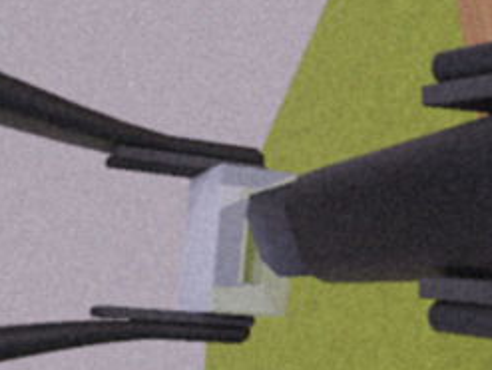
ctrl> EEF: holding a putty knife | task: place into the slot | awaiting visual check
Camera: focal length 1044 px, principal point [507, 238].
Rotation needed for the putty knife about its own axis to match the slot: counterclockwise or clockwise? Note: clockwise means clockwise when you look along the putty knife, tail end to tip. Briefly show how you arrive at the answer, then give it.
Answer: Across its tip, its midline runs from [248, 214] to [263, 258]
Matched to the slot, that would run from [258, 213] to [253, 259]
So it's rolled about 25° counterclockwise
Answer: Clockwise
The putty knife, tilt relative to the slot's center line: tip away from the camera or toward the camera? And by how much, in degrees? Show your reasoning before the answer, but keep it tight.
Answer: Tip at [256, 236]
50 mm back along its center line: [369, 217]
If it were straight, that would be at [366, 210]
The difference has a component of 1.4 px away from the camera
At about 7.47 px/mm, that's 1.4 / 7.47 = 0.2 mm
Its tail end leans asin(0.2 / 50) = 0° that way
Answer: 0°
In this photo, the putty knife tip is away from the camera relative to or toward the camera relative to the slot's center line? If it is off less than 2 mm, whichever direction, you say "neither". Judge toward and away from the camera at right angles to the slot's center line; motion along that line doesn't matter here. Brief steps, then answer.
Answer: Tip at [256, 236], slot at [255, 240]
Gap along the axis ≈ 11.6 mm
Pushed straight in, it lands at [237, 240]
Its miss has a component of 16.9 px toward the camera
Scale that way ≈ 5.6 px/mm
Offset = 16.9 / 5.6 = 3.0 mm
Answer: Toward
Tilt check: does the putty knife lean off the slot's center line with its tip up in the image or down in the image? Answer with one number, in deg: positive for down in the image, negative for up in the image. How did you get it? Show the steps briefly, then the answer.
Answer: Tip at [256, 236]
50 mm back along its center line: [369, 217]
If it were straight, that would be at [366, 210]
The difference has a component of 7.7 px down in the image
At about 8.0 px/mm, that's 7.7 / 8.0 = 1.0 mm
Its tail end leans asin(1.0 / 50) = 1° that way, so its tip points up in the image
Answer: -1
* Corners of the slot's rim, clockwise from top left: [249, 197], [267, 199], [260, 284], [242, 283]
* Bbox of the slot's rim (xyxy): [242, 197, 267, 284]
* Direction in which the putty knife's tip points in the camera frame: [-0.49, 0.05, 0.87]
